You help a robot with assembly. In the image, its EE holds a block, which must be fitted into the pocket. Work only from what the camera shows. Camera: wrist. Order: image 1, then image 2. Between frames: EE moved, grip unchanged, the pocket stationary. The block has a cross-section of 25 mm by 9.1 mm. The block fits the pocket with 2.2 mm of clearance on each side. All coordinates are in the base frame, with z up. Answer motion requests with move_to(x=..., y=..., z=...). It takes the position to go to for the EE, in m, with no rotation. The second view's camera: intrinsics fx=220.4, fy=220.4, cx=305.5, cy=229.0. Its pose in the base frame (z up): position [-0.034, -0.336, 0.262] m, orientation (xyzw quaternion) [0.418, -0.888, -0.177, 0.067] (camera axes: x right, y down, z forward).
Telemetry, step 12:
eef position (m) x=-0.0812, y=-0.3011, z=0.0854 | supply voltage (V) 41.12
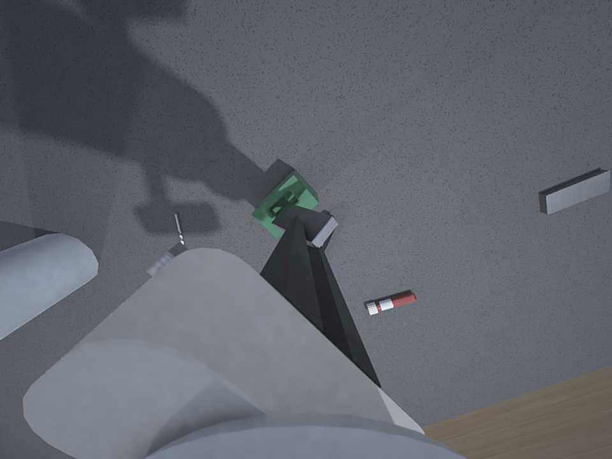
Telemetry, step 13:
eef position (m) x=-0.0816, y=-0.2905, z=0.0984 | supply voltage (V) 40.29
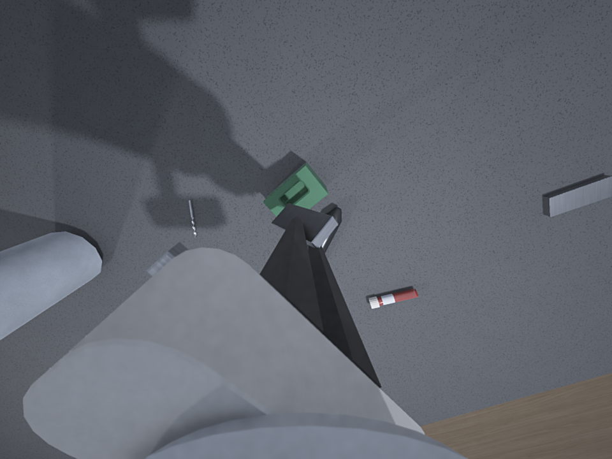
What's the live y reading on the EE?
-0.2905 m

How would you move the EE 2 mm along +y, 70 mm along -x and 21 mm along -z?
move_to(x=-0.1516, y=-0.2885, z=0.0774)
